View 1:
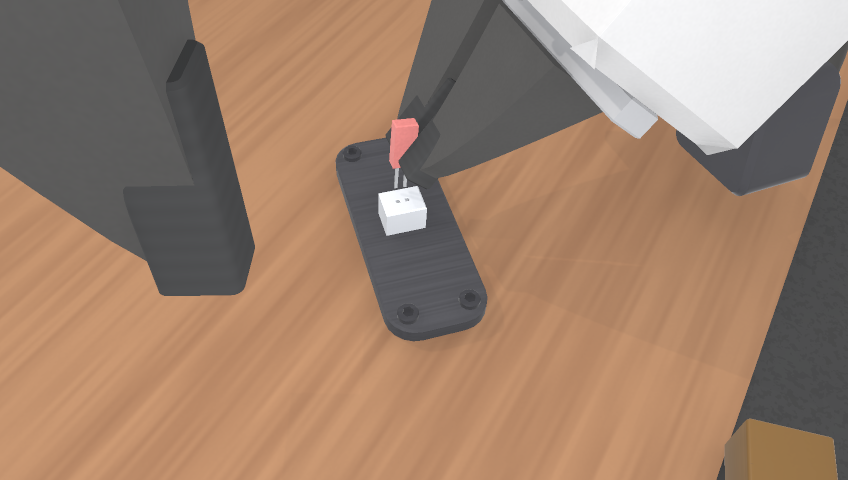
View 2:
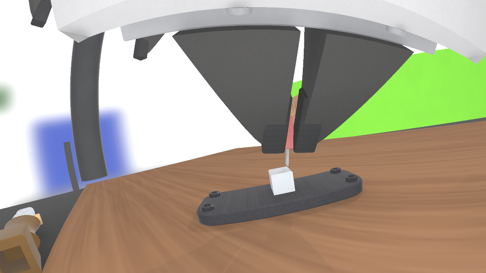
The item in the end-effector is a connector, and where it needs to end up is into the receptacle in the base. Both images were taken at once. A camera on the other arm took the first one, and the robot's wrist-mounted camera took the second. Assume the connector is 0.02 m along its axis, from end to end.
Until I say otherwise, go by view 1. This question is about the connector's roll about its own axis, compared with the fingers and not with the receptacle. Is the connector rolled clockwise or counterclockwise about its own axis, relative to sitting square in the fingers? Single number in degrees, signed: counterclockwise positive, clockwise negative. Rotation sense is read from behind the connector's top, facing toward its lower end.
0
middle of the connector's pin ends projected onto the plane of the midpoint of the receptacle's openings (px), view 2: (287, 168)
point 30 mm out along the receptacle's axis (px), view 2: (266, 98)
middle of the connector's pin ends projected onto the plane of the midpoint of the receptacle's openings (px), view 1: (399, 190)
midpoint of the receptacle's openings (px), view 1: (402, 200)
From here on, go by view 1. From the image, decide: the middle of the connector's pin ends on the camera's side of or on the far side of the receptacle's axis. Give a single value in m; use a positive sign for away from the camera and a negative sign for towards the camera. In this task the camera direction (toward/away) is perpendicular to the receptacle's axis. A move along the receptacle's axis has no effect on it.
0.0033
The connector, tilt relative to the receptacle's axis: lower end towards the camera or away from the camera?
towards
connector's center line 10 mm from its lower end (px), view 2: (287, 141)
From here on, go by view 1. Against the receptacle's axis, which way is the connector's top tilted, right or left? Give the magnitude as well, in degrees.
right, 2°
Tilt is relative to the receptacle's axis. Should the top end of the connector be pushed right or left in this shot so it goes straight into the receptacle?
Left.
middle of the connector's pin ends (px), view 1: (400, 186)
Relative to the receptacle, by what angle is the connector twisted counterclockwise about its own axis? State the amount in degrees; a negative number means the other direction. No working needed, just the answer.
0
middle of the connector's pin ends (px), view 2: (286, 165)
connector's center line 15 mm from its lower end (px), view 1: (404, 140)
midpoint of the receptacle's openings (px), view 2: (279, 170)
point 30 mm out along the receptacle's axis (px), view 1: (406, 116)
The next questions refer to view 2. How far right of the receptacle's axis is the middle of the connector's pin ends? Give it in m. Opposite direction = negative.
0.0034
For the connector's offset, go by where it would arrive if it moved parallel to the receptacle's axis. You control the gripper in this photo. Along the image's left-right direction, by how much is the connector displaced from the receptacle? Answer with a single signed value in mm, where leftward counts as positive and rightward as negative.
-3.4 mm
